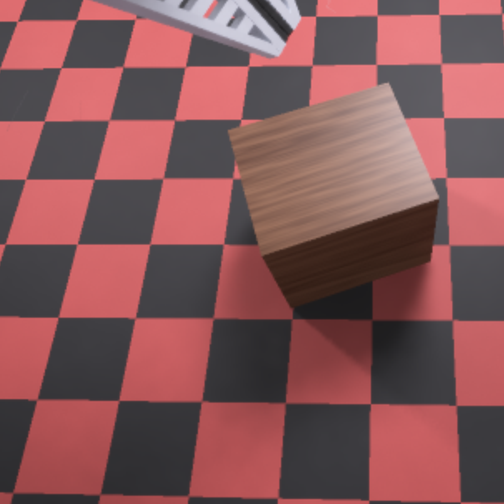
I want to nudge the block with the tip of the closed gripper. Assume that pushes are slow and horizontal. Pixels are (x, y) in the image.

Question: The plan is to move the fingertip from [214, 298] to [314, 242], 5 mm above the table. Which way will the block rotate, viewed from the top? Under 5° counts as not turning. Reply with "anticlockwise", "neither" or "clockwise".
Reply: neither

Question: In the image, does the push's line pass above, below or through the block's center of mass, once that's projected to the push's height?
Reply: Through it
